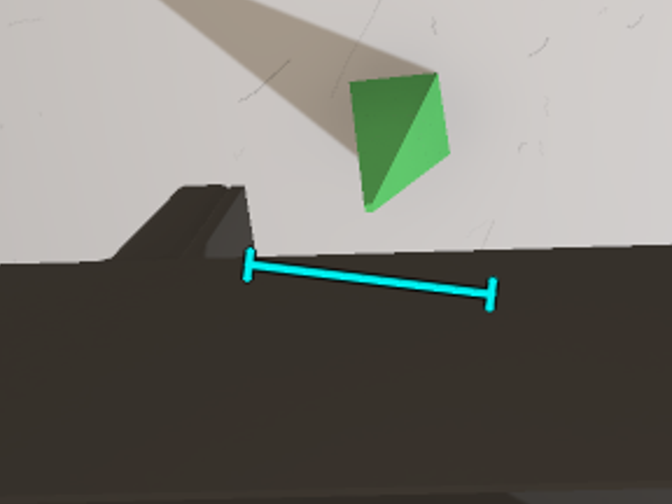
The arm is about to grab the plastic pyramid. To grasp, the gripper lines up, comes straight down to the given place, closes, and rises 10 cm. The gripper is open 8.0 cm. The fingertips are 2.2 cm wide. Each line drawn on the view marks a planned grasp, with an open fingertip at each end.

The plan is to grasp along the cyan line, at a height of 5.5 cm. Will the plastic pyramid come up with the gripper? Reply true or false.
false
